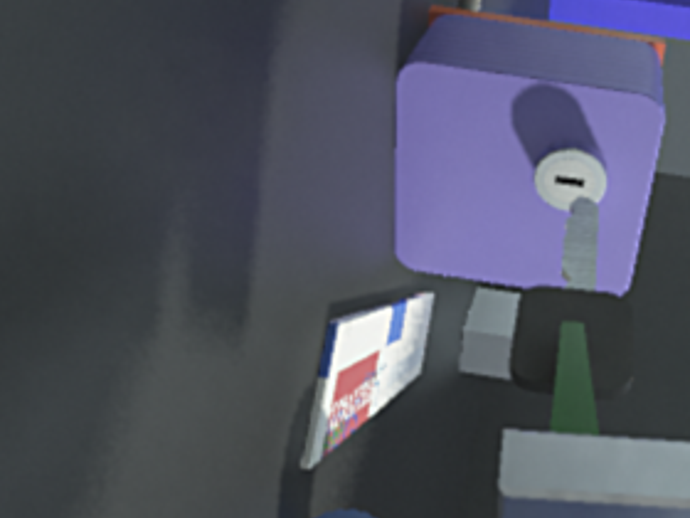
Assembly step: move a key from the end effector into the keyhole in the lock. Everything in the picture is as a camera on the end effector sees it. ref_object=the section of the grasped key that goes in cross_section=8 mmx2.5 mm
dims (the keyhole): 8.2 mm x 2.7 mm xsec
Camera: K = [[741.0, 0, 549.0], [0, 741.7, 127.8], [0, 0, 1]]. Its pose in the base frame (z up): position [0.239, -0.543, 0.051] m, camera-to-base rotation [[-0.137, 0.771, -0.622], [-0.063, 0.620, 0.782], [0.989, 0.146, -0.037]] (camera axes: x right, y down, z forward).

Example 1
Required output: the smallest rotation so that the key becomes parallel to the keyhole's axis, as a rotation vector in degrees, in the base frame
[1, 2, -7]
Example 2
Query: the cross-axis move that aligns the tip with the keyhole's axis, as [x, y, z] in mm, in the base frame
[2.7, 6.6, -4.0]
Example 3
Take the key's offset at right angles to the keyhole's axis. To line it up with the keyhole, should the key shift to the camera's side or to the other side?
the other side
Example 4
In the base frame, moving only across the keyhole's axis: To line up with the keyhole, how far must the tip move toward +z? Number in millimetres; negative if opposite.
-4
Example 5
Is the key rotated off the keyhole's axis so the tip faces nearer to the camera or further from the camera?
nearer
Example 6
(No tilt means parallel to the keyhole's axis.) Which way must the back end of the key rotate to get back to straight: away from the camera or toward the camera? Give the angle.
Toward the camera, 6.7°
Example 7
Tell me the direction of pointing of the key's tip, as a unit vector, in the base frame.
[-0.96, 0.27, -0.03]
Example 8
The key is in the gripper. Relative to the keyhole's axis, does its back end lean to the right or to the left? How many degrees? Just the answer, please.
right, 1.6°
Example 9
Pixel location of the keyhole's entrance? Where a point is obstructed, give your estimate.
(569, 181)
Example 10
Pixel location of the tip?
(583, 200)
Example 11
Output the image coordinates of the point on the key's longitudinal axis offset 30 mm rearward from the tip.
(576, 291)
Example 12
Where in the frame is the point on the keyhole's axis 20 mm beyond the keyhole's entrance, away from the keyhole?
(563, 224)
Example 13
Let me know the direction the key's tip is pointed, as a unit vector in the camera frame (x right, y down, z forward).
[0.09, -0.58, 0.81]
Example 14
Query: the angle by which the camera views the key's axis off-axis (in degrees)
40.9°
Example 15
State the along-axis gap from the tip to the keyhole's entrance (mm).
19 mm
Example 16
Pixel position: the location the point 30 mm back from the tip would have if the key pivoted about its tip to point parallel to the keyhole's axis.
(574, 279)
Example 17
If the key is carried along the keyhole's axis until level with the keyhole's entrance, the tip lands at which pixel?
(587, 161)
